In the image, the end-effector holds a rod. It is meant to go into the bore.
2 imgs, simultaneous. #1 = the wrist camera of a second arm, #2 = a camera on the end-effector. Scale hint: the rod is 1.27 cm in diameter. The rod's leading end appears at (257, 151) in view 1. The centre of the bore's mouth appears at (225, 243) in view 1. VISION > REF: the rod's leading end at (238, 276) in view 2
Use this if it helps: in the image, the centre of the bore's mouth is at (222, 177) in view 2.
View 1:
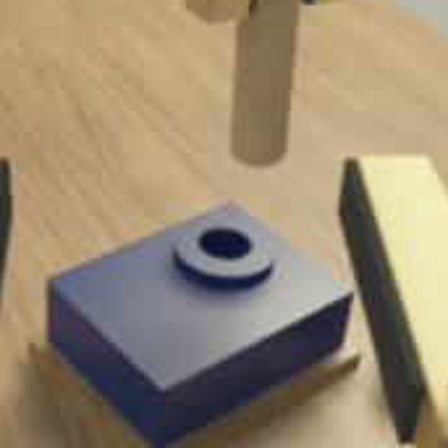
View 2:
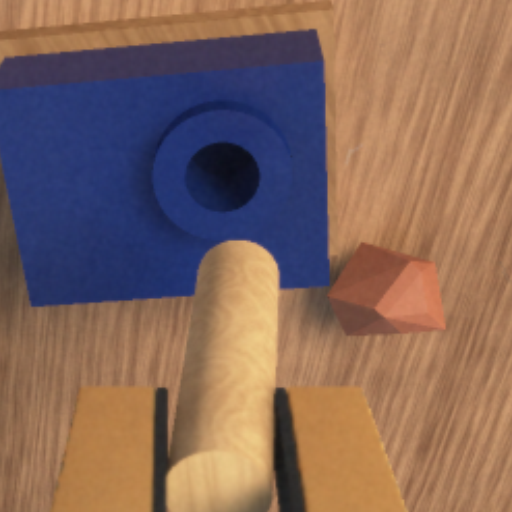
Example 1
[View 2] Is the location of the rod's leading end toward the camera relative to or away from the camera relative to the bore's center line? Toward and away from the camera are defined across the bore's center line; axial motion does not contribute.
Away

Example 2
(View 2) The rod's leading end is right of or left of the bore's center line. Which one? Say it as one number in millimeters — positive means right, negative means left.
+2

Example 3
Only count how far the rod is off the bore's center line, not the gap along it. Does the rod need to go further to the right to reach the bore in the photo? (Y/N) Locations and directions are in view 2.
N

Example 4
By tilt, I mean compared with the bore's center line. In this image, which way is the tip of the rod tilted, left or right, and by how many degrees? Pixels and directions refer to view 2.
Right, 3 degrees
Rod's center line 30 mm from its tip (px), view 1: (266, 30)
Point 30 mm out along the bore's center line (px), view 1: (237, 135)
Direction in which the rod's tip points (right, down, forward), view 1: [0.00, 0.84, 0.54]
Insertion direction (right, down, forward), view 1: [-0.05, 0.85, 0.52]
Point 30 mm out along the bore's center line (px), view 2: (222, 258)
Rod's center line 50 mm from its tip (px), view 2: (219, 479)
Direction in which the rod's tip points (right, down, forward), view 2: [0.10, -0.56, 0.82]
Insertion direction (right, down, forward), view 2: [0.04, -0.56, 0.83]
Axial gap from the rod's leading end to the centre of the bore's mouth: 28 mm
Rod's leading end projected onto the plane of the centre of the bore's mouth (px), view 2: (236, 201)
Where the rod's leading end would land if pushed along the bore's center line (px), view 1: (244, 250)

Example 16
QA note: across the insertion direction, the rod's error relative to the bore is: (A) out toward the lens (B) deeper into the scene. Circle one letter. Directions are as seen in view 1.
A

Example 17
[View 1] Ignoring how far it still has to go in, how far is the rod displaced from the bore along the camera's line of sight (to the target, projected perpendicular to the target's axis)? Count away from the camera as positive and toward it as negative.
-2 mm

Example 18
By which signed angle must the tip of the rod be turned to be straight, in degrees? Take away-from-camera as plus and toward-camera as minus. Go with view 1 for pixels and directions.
-2°

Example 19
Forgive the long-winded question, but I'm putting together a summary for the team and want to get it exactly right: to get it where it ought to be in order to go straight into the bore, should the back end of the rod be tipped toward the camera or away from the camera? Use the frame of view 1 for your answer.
Away
